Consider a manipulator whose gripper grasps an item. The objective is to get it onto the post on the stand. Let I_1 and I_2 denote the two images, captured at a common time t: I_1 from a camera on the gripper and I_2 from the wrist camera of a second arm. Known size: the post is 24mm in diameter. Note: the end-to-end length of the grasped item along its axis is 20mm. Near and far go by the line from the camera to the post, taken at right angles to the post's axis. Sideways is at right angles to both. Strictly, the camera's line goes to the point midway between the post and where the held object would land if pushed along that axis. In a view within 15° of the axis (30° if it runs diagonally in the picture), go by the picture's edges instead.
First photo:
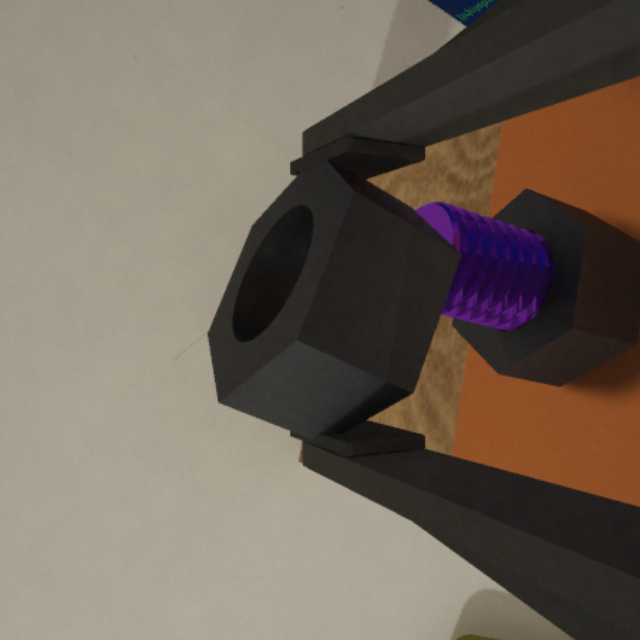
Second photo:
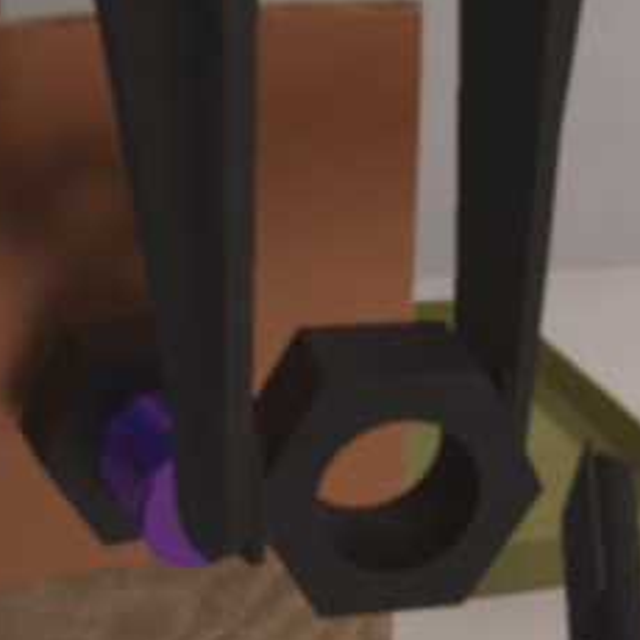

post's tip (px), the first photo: (419, 253)
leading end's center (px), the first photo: (370, 322)
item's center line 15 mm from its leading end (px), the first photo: (298, 286)
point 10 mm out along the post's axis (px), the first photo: (381, 242)
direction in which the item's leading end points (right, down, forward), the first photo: [0.83, 0.40, 0.40]
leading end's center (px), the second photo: (365, 437)
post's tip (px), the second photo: (205, 510)
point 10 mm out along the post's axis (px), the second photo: (225, 536)
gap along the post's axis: 21 mm
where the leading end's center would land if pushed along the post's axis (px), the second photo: (309, 388)
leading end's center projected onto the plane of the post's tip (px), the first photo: (466, 343)
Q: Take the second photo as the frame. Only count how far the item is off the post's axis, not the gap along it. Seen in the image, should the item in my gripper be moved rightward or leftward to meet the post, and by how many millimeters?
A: Leftward, 27 mm
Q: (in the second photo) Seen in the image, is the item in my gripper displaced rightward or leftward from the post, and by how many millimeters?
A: Rightward, 27 mm
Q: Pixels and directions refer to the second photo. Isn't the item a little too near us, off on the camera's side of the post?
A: Yes
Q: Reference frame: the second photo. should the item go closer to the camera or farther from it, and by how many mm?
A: farther from the camera, 4 mm
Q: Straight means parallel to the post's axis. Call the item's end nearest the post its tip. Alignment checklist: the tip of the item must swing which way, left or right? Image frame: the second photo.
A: left
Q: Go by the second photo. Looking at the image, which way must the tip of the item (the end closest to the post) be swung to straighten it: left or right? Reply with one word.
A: left
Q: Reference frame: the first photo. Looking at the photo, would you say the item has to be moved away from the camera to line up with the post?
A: Yes
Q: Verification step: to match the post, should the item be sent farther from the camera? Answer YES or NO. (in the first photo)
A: YES
